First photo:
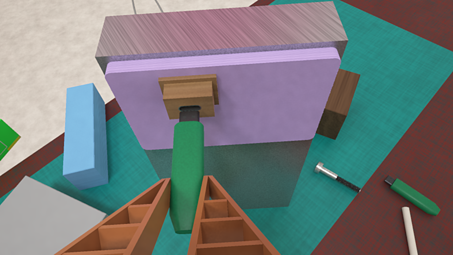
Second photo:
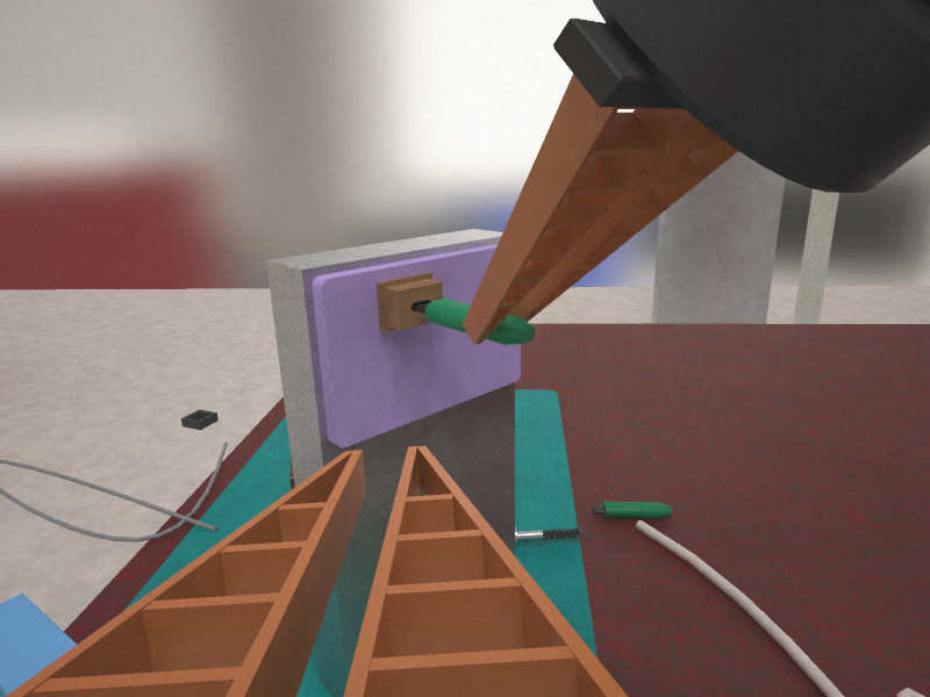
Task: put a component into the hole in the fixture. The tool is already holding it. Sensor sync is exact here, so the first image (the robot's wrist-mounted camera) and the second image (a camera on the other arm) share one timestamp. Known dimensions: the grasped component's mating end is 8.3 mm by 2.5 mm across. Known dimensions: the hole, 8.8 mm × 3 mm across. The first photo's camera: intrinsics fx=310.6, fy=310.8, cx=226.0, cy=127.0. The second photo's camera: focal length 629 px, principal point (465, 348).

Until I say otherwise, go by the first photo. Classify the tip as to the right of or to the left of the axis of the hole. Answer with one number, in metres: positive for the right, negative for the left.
-0.0001

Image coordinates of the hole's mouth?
(189, 108)

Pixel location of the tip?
(189, 112)

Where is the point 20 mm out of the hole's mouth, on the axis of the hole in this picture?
(189, 150)

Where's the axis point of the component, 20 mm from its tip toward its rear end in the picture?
(188, 154)

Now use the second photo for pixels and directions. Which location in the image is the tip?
(425, 306)

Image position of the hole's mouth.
(421, 305)

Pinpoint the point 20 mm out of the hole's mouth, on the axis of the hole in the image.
(459, 315)

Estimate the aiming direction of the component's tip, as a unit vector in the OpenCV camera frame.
[-0.67, -0.22, 0.71]

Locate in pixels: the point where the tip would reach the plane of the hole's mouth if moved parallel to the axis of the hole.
(421, 305)

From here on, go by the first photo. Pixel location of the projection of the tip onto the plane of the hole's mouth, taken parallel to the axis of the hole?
(189, 108)
